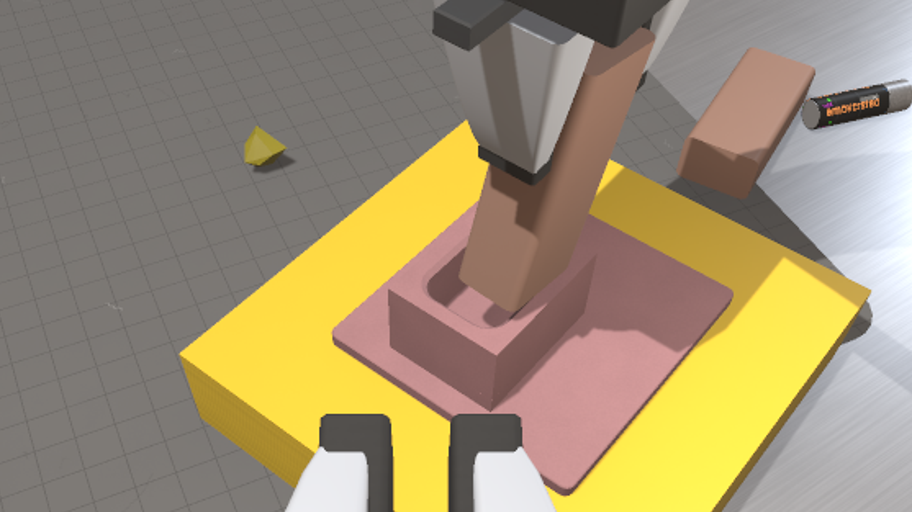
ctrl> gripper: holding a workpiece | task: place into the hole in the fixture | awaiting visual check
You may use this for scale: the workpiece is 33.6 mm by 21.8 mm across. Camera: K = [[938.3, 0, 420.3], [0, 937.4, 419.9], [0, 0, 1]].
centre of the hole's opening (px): (494, 270)
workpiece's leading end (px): (514, 270)
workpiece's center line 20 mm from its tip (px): (531, 218)
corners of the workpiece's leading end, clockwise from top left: (454, 276), (515, 229), (571, 264), (512, 314)
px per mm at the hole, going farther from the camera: 2.3
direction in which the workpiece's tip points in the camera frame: [-0.17, 0.63, 0.76]
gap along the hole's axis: 4 mm
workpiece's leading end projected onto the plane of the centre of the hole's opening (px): (513, 278)
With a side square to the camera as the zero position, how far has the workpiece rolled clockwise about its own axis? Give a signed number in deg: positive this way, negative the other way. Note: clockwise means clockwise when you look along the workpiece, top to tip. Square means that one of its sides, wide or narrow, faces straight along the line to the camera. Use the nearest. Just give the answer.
23
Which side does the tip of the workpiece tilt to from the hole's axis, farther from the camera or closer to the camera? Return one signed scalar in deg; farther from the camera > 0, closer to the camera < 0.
-7
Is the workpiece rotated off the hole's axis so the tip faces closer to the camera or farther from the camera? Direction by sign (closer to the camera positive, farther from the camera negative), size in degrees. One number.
7
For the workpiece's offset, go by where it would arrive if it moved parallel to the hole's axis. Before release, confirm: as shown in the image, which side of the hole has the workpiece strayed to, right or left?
Right
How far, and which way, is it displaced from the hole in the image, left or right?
6 mm right
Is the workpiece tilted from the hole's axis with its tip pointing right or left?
left
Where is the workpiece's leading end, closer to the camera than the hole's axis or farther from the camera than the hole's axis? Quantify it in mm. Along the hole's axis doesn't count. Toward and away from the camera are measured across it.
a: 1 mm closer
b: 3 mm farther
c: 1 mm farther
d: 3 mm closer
d
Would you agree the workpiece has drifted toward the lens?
Yes
